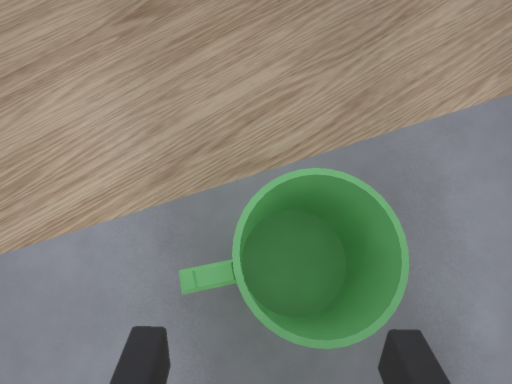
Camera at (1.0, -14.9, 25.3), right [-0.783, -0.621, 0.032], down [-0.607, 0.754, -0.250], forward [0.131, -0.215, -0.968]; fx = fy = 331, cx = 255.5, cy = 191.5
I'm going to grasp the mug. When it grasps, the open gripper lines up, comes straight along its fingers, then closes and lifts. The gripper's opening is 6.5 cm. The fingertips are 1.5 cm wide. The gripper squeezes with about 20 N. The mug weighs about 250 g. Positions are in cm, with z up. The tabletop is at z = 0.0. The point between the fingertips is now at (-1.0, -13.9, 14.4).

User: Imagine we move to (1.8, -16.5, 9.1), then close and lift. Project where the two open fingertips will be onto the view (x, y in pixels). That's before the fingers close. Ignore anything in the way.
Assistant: (186, 239) and (319, 241)

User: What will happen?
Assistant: It's held firmly, and lifts cleanly.
